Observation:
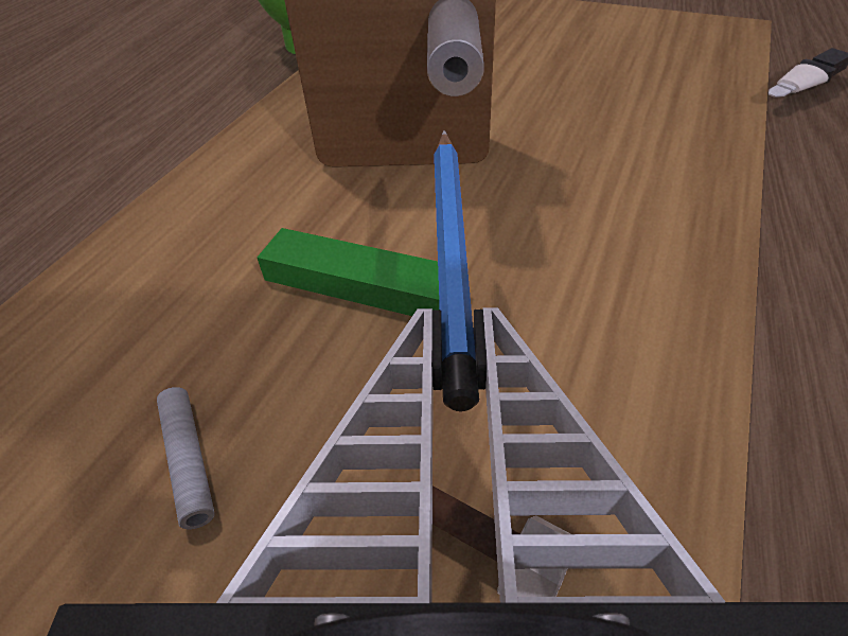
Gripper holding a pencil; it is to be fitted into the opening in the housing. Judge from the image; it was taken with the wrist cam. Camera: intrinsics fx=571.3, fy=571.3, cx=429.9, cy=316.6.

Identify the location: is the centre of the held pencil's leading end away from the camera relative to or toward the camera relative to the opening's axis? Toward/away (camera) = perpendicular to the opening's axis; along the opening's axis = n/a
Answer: Away
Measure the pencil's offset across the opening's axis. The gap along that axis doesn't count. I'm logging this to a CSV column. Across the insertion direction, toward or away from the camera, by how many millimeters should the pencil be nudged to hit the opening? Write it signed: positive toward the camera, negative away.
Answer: 13.4
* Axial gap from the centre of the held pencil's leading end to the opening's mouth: 15.9 mm
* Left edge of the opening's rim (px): (442, 70)
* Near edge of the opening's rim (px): (455, 56)
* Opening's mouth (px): (455, 69)
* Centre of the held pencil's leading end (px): (444, 131)
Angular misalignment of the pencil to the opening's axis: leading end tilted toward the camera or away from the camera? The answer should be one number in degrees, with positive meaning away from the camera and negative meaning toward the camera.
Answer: 1
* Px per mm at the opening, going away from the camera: 3.0
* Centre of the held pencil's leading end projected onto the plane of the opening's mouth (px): (443, 108)
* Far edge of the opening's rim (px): (455, 82)
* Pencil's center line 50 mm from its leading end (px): (450, 223)
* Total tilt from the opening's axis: 2°
